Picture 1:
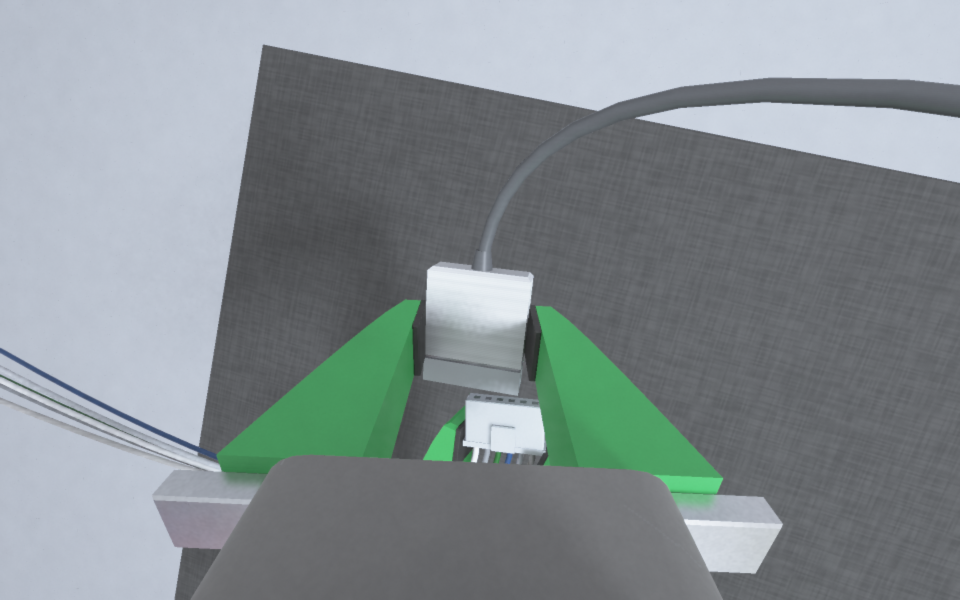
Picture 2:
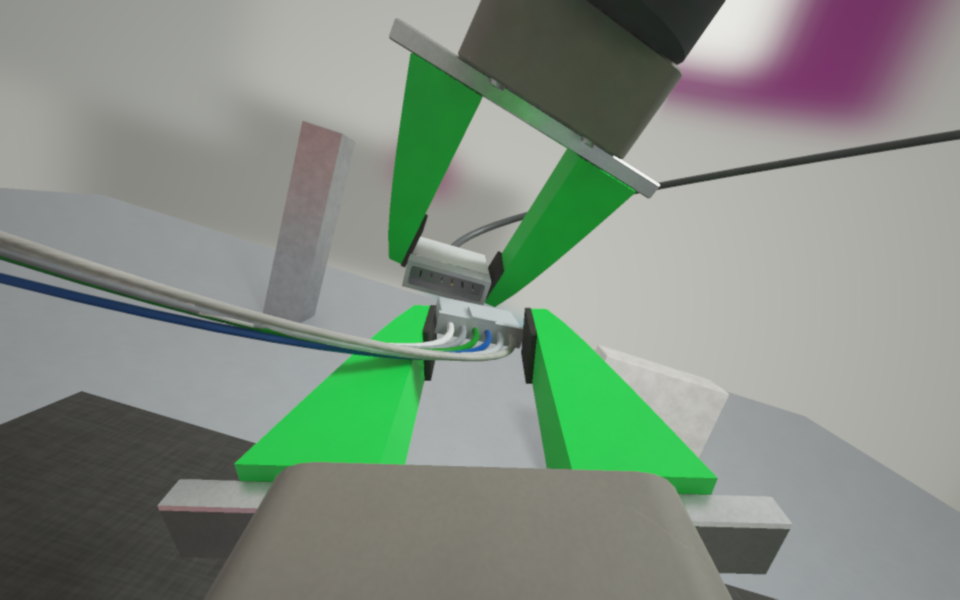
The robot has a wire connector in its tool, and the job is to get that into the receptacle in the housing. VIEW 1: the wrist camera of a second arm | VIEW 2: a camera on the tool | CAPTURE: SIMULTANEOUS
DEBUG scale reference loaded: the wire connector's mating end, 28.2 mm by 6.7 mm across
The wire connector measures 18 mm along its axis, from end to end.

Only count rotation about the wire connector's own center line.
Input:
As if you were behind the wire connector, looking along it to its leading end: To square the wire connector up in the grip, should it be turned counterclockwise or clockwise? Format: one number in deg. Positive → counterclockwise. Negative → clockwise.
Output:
14.1
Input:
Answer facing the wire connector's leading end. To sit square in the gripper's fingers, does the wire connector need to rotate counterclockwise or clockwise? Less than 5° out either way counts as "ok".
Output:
clockwise
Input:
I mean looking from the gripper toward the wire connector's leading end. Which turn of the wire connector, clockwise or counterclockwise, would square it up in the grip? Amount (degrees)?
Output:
counterclockwise, 14.1°
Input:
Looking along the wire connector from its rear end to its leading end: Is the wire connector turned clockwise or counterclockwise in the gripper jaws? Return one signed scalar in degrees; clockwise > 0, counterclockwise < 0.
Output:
14.1
